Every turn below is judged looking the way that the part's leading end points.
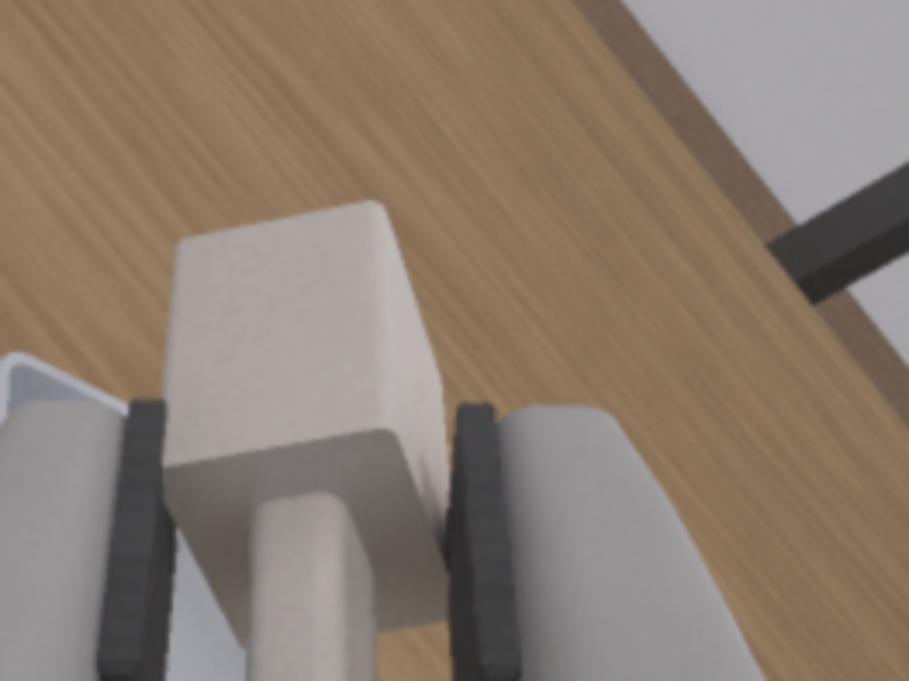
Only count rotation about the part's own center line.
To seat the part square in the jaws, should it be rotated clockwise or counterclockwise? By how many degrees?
16° clockwise
